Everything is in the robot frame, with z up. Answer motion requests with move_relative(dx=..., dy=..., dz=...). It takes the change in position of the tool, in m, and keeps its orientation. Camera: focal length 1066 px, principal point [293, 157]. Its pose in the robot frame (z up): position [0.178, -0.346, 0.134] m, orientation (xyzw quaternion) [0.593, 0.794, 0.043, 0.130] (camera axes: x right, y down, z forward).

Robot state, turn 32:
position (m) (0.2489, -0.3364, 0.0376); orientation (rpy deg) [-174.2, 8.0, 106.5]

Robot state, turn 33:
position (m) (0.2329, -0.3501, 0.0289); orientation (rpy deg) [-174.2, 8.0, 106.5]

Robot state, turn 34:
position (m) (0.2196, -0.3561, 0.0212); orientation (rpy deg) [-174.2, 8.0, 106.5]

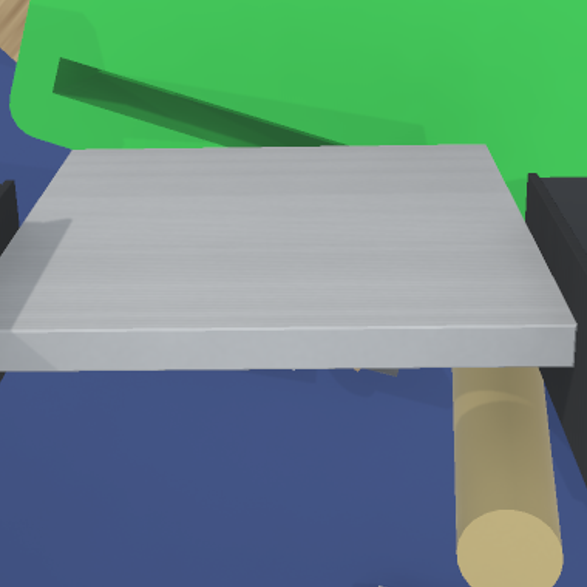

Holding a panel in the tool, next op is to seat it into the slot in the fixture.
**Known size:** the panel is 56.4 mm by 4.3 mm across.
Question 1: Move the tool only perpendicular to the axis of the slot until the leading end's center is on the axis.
move_relative(dx=-0.0004, dy=-0.0071, dz=0.0000)
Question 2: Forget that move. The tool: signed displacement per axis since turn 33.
(-0.0133, -0.0060, -0.0077)
